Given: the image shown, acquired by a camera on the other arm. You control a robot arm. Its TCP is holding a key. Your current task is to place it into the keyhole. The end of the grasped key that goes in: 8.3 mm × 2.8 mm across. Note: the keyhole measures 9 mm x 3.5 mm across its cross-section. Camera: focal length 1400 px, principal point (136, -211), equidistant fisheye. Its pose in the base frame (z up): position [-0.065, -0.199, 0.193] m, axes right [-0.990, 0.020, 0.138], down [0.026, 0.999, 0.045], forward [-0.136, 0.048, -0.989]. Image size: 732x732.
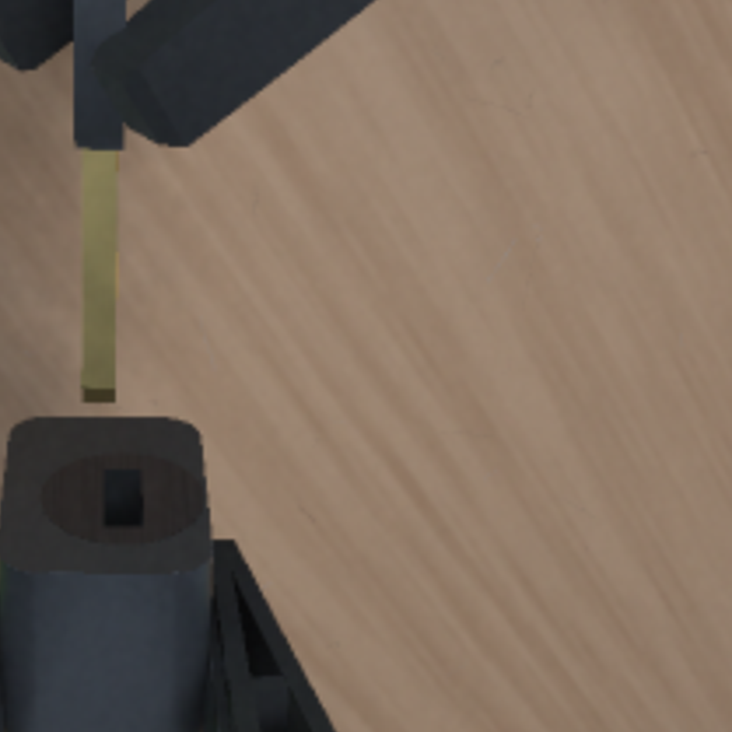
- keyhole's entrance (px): (122, 497)
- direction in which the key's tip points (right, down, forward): [-0.02, 1.00, 0.07]
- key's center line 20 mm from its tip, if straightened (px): (100, 188)
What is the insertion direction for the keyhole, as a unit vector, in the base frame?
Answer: [0.02, 1.00, -0.07]
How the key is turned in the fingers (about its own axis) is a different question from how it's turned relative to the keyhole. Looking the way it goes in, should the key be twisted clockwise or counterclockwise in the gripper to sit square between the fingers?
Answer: It should be twisted counterclockwise in the gripper.
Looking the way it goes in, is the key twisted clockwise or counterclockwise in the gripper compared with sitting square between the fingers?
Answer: It's twisted clockwise in the gripper.
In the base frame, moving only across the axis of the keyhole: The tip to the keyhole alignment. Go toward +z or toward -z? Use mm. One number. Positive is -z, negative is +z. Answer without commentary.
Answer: -3.8
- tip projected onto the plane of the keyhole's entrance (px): (98, 474)
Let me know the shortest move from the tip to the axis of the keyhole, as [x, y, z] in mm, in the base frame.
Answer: [-1.7, 0.3, 3.8]
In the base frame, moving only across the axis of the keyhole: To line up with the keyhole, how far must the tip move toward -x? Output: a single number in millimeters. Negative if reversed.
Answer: 1.7
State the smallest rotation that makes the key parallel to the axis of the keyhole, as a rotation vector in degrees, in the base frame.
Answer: [-3, 0, 0]
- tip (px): (99, 395)
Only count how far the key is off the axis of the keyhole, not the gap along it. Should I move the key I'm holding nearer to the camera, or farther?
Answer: I should move it nearer.
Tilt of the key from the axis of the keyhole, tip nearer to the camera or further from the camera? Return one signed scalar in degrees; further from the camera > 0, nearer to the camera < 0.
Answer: -3
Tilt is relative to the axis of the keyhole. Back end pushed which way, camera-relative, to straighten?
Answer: Toward the camera.
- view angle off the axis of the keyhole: 54°
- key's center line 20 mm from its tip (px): (100, 184)
